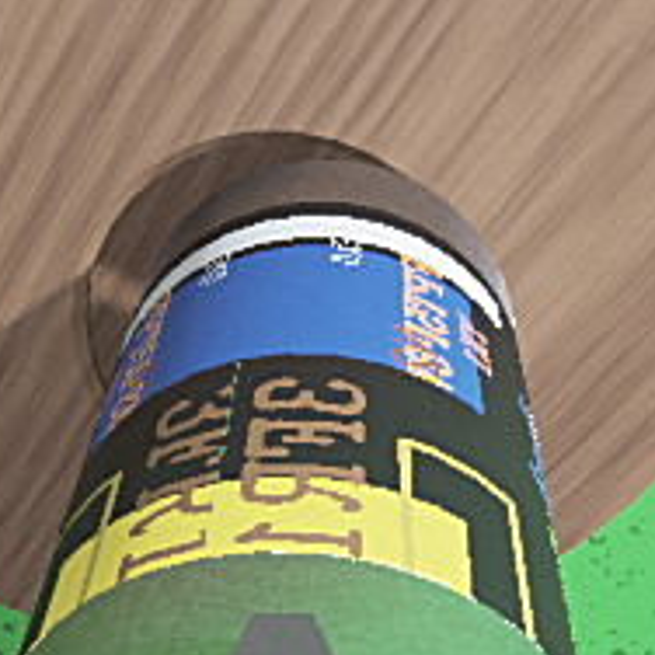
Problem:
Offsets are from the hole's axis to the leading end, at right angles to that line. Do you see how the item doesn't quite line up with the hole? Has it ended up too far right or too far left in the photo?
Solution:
It's ended up too far right.

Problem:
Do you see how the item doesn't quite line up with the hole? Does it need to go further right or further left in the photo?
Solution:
It needs to go further left.

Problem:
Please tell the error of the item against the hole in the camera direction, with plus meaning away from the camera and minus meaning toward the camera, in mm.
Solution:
-1.7 mm
